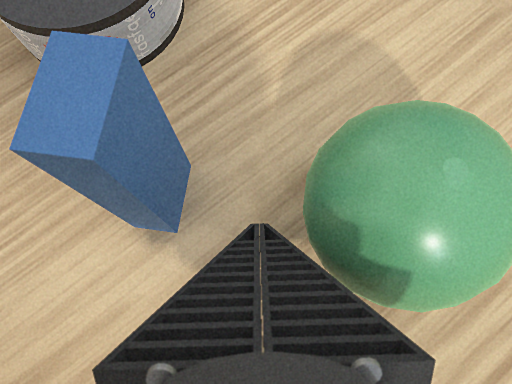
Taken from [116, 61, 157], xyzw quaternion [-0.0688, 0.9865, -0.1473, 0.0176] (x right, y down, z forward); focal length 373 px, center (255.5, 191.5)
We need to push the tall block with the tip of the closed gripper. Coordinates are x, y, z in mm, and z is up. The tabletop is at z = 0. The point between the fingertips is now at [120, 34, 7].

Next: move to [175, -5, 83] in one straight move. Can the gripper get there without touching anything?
No.

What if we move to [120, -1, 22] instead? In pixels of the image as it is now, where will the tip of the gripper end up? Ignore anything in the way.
[271, 141]
